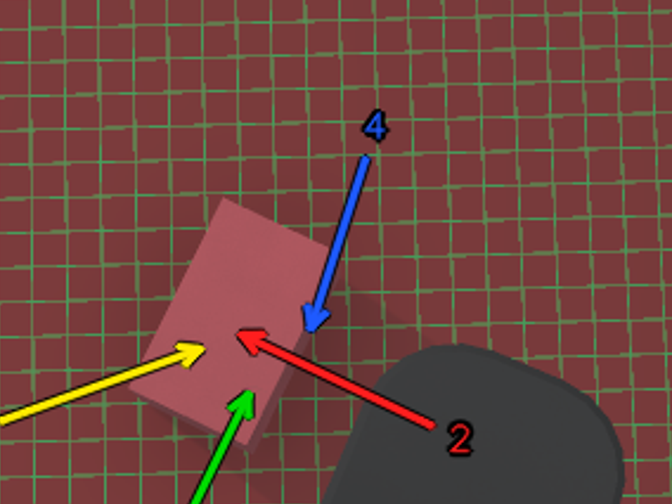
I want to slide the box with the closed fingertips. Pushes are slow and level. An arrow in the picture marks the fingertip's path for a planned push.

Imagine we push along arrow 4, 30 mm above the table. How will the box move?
It slides, and turns clockwise by about 35° (seen from above).

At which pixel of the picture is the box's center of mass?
(238, 330)
